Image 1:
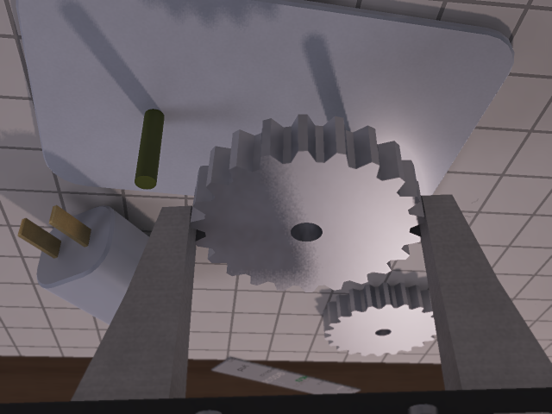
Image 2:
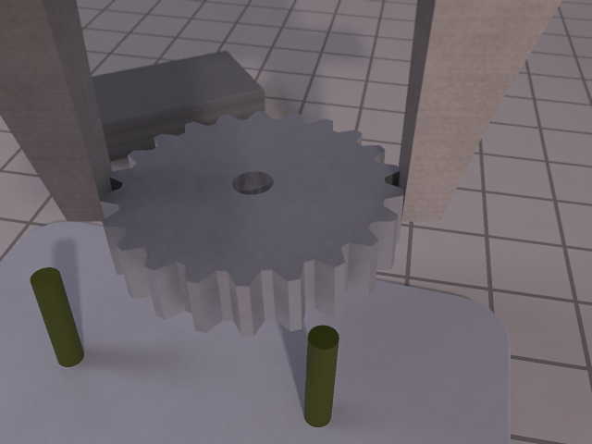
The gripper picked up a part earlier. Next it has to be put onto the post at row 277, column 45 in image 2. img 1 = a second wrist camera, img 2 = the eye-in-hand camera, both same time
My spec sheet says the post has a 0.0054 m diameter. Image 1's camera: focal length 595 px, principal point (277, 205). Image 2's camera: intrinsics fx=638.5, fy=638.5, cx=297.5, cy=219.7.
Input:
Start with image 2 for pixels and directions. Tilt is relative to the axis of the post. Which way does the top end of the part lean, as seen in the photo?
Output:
Left

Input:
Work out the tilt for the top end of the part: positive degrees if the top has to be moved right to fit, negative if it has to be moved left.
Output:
+2°

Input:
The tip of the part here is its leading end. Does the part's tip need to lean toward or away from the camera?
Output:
It needs to lean away from the camera.

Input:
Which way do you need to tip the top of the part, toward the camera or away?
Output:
toward

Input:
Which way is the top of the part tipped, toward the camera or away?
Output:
away

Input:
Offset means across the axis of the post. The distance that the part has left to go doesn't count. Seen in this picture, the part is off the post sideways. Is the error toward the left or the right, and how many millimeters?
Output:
Toward the right, 38 mm

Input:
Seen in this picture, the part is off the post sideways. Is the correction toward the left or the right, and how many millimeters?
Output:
Toward the left, 38 mm

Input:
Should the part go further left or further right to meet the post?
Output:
left
